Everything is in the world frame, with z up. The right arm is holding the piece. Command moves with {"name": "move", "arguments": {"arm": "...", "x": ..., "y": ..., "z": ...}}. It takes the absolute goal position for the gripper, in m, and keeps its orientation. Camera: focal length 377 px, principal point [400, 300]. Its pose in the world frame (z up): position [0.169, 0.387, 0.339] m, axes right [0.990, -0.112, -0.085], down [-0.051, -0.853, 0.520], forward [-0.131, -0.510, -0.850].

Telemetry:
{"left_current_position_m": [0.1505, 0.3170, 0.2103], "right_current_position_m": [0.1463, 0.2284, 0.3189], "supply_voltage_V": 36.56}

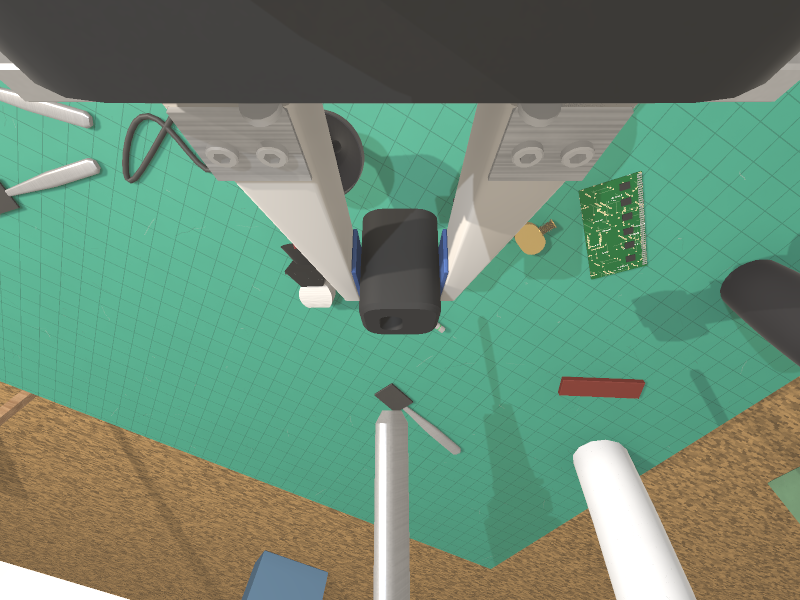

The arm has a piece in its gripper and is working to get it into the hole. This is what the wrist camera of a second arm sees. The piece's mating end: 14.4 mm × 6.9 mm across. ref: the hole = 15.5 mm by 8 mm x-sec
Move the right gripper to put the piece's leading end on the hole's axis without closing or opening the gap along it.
{"name": "move", "arguments": {"arm": "right", "x": 0.1465, "y": 0.2323, "z": 0.3219}}

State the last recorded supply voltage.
36.56 V

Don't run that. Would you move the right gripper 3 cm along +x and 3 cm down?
{"name": "move", "arguments": {"arm": "right", "x": 0.1763, "y": 0.2284, "z": 0.2889}}
